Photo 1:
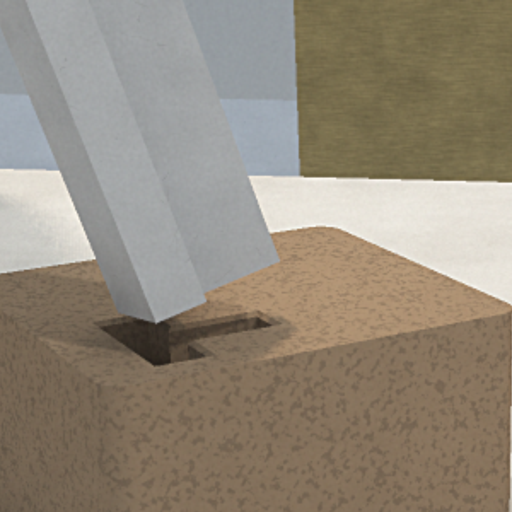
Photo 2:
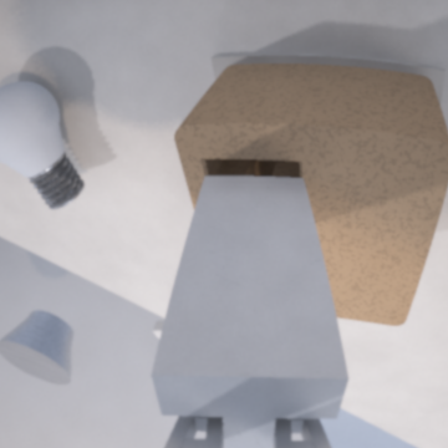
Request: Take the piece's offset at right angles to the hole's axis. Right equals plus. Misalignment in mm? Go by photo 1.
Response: 2.1 mm
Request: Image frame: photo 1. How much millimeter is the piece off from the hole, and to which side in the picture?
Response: 2.1 mm to the right
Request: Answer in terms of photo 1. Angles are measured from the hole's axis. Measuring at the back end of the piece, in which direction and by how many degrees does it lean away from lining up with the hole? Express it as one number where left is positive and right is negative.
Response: +18°
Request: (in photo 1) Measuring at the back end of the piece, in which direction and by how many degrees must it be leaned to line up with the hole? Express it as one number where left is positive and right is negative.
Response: -18°
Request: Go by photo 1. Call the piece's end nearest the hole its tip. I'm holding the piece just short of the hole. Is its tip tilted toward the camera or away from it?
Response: Toward the camera.
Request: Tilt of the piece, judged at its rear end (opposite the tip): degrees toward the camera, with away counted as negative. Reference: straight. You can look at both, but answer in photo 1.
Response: -7°
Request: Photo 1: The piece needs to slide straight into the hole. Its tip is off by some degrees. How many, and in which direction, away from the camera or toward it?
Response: 7 degrees, toward the camera.
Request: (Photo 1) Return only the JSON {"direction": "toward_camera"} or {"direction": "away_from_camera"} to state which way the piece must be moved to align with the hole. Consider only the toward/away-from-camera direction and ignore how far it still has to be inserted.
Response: {"direction": "toward_camera"}
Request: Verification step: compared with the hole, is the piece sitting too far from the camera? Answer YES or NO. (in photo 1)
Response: YES
